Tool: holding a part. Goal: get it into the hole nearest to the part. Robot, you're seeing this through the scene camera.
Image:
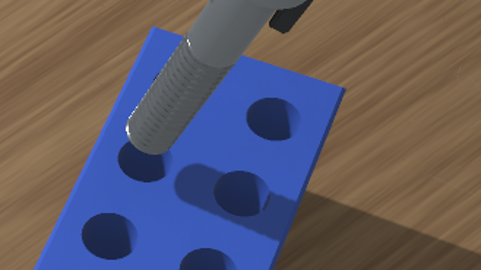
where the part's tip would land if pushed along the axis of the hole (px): [141, 160]
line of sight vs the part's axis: 39 degrees
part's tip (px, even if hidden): [149, 133]
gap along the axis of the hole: 14.0 mm
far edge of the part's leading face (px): [155, 114]
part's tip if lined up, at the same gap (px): [153, 132]

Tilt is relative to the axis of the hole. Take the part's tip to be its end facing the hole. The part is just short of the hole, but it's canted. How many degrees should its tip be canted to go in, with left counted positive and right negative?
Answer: -12°
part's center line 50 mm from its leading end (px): [221, 33]
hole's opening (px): [145, 159]

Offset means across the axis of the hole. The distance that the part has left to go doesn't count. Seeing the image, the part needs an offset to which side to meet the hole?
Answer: The right

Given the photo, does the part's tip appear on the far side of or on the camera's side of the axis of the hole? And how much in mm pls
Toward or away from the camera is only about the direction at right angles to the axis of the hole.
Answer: camera's side, 0.7 mm
